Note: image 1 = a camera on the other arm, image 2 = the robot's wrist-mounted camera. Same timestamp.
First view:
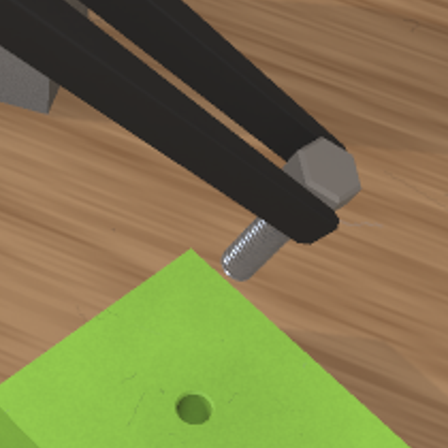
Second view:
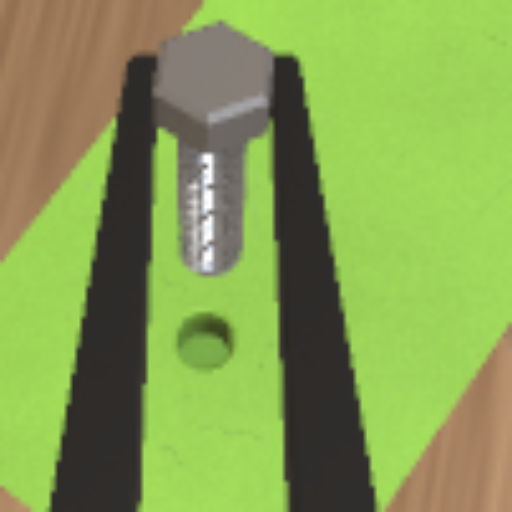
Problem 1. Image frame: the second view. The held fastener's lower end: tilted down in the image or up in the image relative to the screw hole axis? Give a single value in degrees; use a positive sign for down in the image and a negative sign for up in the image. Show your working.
Lower end at (210, 251)
20 mm back along its center line: (213, 119)
If it were straight, that would be at (211, 196)
The difference has a component of 80.7 px up in the image
At about 11.75 px/mm, that's 80.7 / 11.75 = 6.9 mm
Its top leans asin(6.9 / 20) = 20° that way, so its lower end points down in the image
=> 20
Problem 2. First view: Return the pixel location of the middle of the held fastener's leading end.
(236, 265)
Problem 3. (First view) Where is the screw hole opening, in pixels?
(195, 407)
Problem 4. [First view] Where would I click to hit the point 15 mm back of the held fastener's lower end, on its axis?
(286, 213)
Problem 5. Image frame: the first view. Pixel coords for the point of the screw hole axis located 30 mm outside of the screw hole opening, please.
(220, 314)
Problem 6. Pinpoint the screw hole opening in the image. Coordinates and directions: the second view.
(204, 338)
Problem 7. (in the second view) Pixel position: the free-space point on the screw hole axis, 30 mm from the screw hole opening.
(204, 286)
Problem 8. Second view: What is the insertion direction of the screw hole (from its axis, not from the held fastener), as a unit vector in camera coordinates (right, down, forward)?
[-0.01, 0.31, 0.95]
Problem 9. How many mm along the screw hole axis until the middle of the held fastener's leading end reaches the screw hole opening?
44.0 mm
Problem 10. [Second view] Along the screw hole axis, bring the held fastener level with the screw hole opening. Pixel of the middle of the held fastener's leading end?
(208, 334)
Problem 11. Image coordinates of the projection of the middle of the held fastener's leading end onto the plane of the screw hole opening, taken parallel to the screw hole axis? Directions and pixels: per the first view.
(196, 410)
